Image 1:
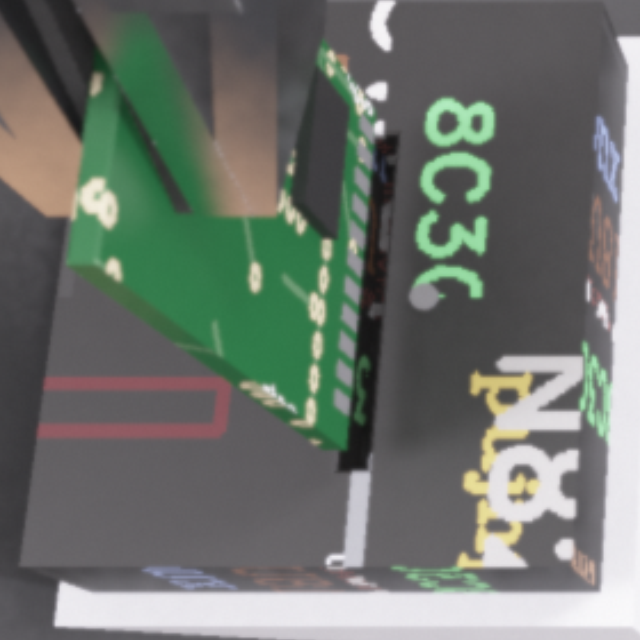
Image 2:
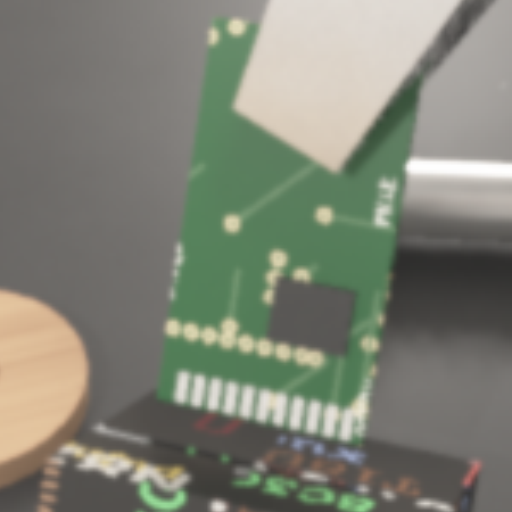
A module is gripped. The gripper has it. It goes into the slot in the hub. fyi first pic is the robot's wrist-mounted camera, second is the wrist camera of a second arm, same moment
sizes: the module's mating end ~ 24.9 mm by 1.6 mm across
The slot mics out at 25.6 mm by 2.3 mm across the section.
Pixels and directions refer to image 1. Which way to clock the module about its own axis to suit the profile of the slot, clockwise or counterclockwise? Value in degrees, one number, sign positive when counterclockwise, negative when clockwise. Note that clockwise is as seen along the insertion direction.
0
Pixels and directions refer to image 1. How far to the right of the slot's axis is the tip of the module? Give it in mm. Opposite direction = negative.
0.2
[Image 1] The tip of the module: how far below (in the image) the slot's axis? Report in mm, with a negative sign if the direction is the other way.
0.0
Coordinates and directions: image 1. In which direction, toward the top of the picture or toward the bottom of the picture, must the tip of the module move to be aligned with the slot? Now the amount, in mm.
0.0 mm
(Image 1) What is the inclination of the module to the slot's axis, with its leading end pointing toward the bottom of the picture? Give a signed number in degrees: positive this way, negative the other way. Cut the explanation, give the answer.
0
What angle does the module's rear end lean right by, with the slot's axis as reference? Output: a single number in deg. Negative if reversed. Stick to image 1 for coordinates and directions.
0
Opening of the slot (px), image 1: (367, 297)
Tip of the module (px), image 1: (351, 277)
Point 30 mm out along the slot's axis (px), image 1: (236, 162)
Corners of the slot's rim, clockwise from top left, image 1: (367, 133), (397, 133), (367, 469), (336, 469)
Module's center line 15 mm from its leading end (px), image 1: (289, 213)
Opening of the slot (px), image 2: (252, 464)
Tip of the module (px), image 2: (258, 421)
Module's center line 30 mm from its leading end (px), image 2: (297, 169)
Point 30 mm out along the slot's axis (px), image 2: (291, 213)
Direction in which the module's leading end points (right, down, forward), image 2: [-0.14, 0.98, 0.11]
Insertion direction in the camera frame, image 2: [-0.15, 0.98, 0.11]
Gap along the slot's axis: 5.2 mm
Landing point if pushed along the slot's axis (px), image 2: (251, 464)
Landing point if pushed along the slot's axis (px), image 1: (370, 297)
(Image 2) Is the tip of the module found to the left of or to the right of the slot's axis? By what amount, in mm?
Left, 0.1 mm
